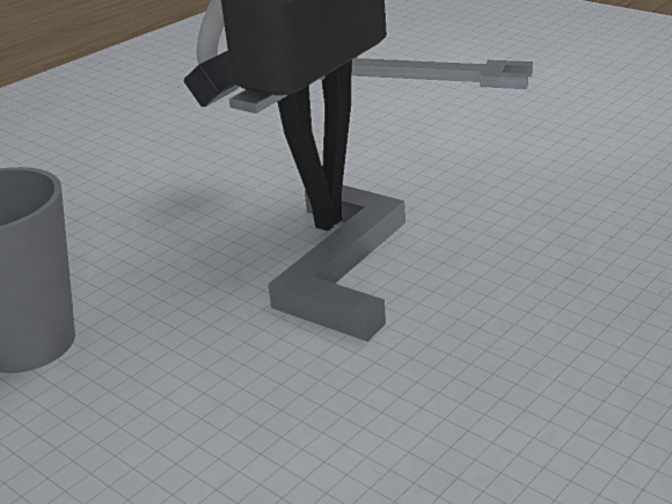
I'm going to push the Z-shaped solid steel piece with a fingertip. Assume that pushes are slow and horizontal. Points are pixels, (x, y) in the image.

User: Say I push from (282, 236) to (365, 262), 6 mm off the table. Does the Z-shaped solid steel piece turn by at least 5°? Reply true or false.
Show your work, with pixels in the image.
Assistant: In the image, it goes mostly right.
The center of mass is at (341, 251).
The push's line passes through the center of mass.
Pushing right, through the center of mass, slides it with almost no turn.
Answer: false
